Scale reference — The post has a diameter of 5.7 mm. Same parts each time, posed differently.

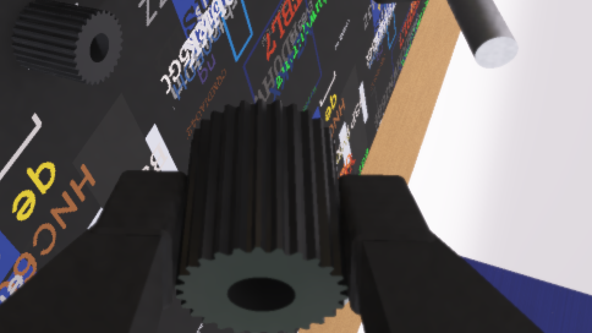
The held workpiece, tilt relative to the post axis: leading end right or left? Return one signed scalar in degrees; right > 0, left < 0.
5.9
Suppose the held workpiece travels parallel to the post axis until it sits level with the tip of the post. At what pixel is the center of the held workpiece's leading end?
[260, 130]

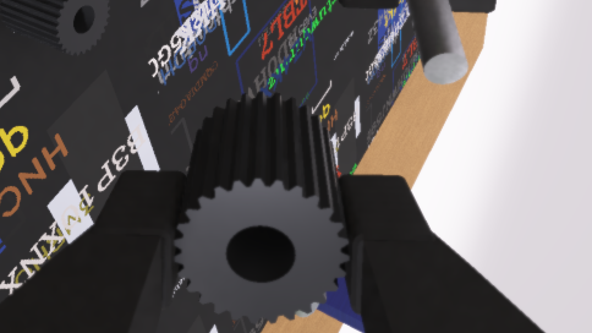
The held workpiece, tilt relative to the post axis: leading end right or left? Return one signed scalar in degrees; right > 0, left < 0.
-2.9
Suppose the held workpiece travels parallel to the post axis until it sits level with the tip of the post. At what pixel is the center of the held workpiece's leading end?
[263, 135]
